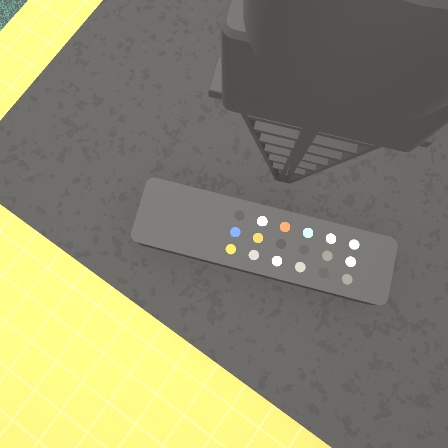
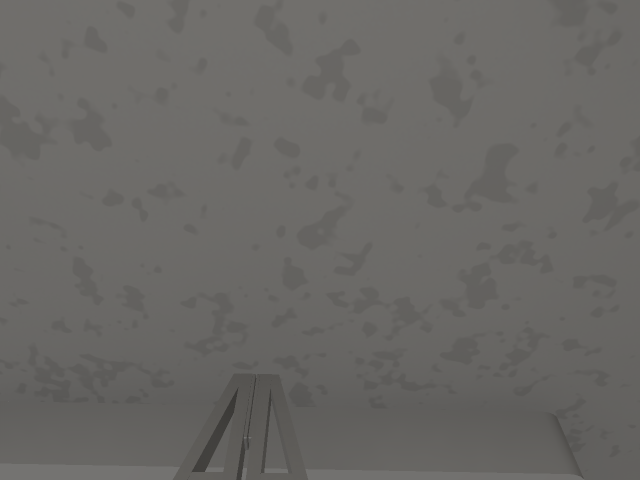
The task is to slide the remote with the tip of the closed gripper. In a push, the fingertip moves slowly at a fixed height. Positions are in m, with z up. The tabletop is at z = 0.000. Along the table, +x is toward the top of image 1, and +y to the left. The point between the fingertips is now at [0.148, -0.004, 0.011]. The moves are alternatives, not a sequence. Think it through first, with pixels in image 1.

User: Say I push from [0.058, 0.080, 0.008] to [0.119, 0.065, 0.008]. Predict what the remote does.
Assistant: Center of mass: [262, 241]
Path: [163, 305] to [187, 219]
Looking along the push, its line passes 0.055 m left of the center of mass.
Pushing on the left turns it clockwise.
Answer: It slides, and turns clockwise by about 15° (seen from above).

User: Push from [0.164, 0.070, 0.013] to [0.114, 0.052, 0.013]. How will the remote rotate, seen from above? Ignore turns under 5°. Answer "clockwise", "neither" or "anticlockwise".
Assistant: Center of mass: [262, 241]
Path: [180, 156] to [205, 225]
Looking along the push, its line passes 0.033 m right of the center of mass.
Pushing on the right turns it counterclockwise.
Answer: anticlockwise

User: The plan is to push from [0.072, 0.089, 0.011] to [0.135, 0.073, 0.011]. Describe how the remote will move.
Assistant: Center of mass: [262, 241]
Path: [150, 285] to [176, 196]
Looking along the push, its line passes 0.067 m left of the center of mass.
Pushing on the left turns it clockwise.
Answer: It slides, and turns clockwise by about 20° (seen from above).

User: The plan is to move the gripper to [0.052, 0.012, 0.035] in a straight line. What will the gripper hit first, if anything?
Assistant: Path of the gripper's tip: [283, 179] to [267, 317]
Height above the table: 0.011 m to 0.035 m
After 0.022 m, a finger hits the remote at [274, 207].
Answer: The remote
